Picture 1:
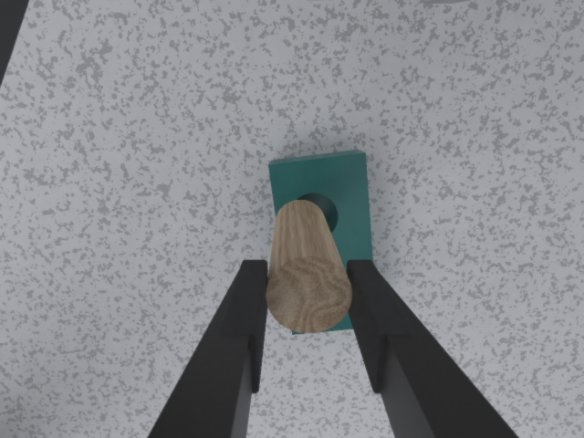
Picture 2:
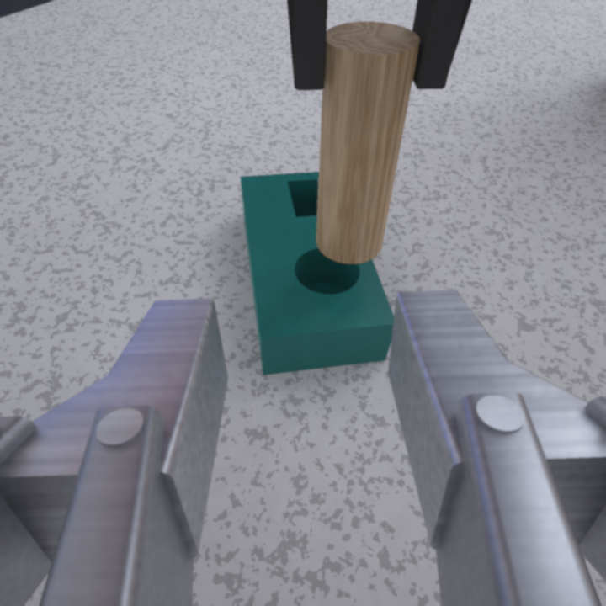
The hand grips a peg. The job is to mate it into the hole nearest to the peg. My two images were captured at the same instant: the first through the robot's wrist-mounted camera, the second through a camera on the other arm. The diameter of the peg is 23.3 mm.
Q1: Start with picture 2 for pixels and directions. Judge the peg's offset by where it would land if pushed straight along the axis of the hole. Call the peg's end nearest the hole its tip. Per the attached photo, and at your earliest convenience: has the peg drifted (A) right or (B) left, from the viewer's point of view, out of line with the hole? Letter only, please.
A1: A
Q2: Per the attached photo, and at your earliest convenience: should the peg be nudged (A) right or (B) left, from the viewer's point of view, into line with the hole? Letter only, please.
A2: B
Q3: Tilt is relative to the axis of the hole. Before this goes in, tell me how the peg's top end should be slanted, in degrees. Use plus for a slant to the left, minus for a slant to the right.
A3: -2°
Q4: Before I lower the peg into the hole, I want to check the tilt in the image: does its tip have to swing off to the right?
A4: No
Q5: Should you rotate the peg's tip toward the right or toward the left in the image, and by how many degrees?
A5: Toward the left, 2°
